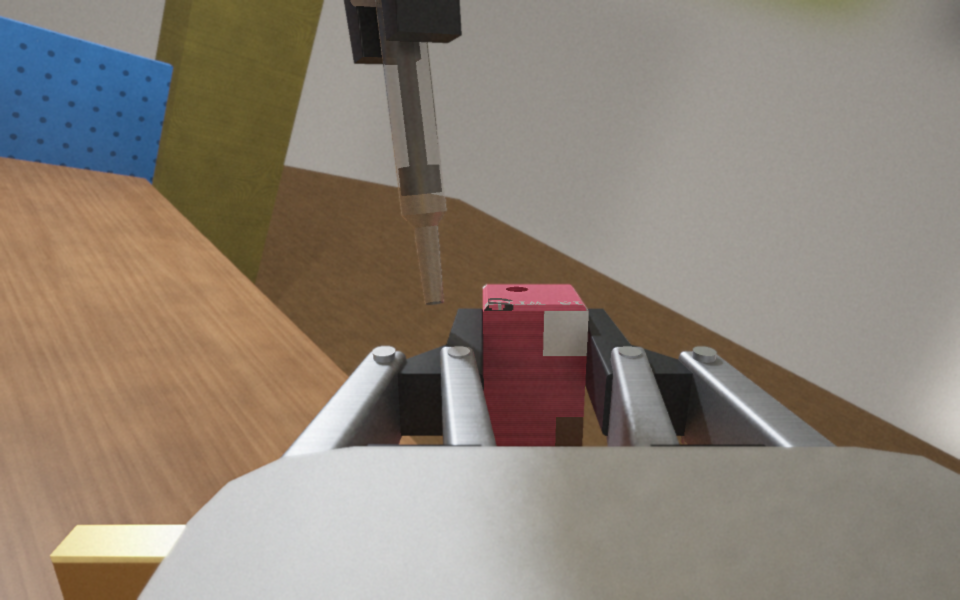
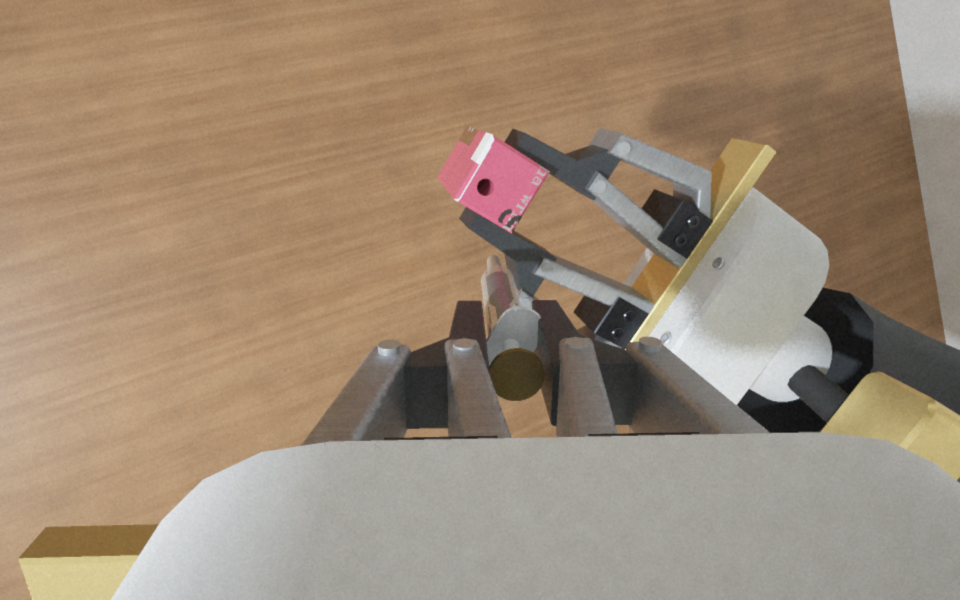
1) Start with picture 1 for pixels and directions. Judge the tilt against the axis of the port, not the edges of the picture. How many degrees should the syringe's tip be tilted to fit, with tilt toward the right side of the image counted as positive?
-6°
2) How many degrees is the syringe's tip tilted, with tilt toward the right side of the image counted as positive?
6°
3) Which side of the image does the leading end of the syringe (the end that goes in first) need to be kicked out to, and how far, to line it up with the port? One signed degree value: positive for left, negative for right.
6°
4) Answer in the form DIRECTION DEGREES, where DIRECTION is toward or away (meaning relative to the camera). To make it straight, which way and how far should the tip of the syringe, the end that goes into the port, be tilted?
away 5
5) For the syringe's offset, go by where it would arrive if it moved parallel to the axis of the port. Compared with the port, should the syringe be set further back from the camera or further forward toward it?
Further back
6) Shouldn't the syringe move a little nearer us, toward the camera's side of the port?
No
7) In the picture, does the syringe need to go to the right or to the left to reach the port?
It needs to go to the right.
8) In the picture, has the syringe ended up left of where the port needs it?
Yes
